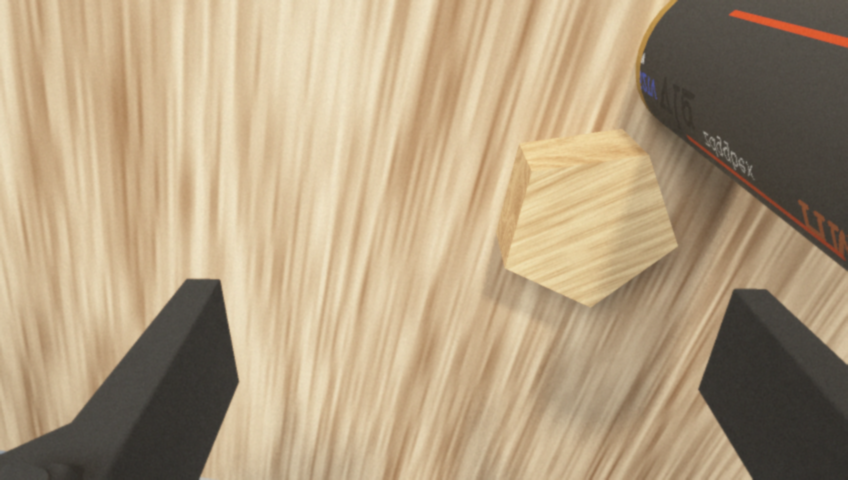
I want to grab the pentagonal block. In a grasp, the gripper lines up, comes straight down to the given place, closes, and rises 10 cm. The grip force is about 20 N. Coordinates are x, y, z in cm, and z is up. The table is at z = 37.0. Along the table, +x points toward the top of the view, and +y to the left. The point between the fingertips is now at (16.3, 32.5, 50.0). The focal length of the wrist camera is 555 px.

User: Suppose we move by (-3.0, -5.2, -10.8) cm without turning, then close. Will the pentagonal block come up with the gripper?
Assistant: Yes.

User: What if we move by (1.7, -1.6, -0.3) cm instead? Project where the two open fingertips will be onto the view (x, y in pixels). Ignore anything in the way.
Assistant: (318, 234) and (831, 244)

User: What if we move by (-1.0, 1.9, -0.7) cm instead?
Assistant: (147, 353) and (582, 360)

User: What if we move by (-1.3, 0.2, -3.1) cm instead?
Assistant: (273, 294) and (630, 300)

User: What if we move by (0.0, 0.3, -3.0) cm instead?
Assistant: (259, 244) and (637, 252)
